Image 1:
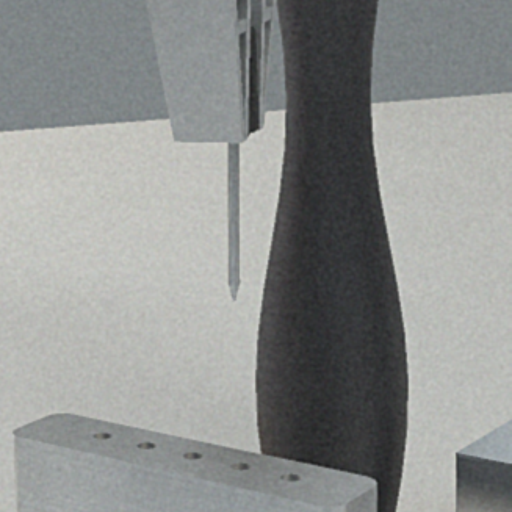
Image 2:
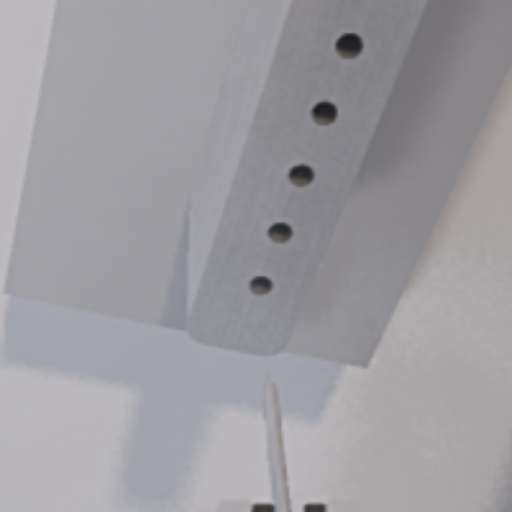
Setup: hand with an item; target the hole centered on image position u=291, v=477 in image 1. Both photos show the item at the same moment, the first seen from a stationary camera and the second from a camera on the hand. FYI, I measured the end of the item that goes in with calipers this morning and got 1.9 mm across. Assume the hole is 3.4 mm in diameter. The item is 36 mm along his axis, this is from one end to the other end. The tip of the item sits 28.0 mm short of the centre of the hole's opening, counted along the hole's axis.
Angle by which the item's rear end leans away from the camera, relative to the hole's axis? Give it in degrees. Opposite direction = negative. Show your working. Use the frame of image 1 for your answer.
If it were straight, the item would be seen about 76° from end-on
It's seen about 78° from end-on
Its rear end leans 78 - 76 = 2° farther from the camera, so its tip points closer to the camera
Answer: +2

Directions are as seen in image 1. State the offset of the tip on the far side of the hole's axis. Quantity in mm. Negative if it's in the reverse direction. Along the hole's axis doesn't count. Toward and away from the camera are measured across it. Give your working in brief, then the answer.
Image 1: tip at (233, 301), hole at (291, 477)
Image 2: tip at (268, 374), hole at (260, 285)
Let g be the gap along the axis, d the offset away from image 1's camera, and s the offset to the right in image 1
s ≈ -8.4 mm
In image 1 it looks 27.1 mm out along the axis: 0.94 g + 0.34 d + 0.01 s = 27.1
In image 2 it looks 0.4 mm across the axis (right is positive): 0.97 d + 0.24 s = 0.4
Solving: g = 28.0 mm, d = 2.5 mm
Answer: +2.5

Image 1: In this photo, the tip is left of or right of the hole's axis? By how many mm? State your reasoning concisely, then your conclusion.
Tip at (233, 301), hole at (291, 477)
Gap along the axis ≈ 28.0 mm
Pushed straight in, it lands at (237, 471)
Its miss has a component of 53.7 px left
Scale that way ≈ 6.37 px/mm
Offset = 53.7 / 6.37 = 8.4 mm
Answer: left, 8.4 mm

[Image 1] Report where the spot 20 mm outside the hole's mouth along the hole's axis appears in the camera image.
(289, 354)

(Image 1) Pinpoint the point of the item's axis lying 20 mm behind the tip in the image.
(233, 175)

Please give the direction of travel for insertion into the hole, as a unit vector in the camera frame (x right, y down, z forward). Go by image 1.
[0.04, 0.99, 0.16]

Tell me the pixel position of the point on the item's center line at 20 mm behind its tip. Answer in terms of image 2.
(281, 503)

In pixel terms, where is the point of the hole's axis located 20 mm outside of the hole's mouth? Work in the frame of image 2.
(264, 383)

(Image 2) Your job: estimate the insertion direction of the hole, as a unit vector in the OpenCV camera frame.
[-0.04, -0.69, 0.72]

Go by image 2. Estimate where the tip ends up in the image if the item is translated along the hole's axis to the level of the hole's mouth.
(261, 234)
